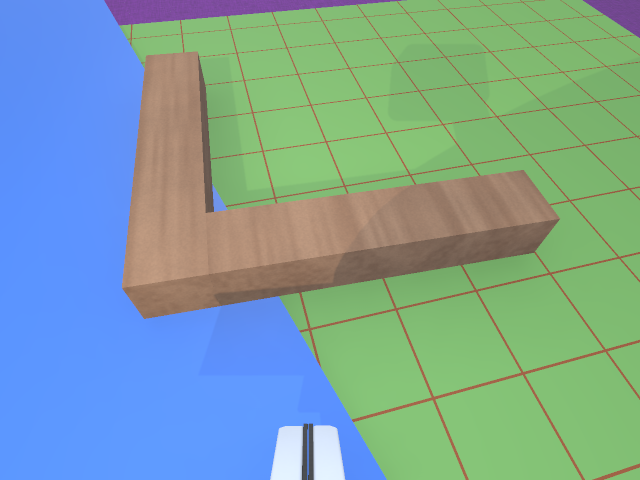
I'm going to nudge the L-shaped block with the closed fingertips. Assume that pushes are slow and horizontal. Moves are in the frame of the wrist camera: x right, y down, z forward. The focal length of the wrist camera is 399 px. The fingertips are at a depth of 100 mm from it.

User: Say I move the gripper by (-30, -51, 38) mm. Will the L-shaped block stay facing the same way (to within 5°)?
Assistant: No.

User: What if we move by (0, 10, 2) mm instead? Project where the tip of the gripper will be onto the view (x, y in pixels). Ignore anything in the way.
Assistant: (309, 470)

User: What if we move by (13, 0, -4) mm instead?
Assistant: (360, 443)
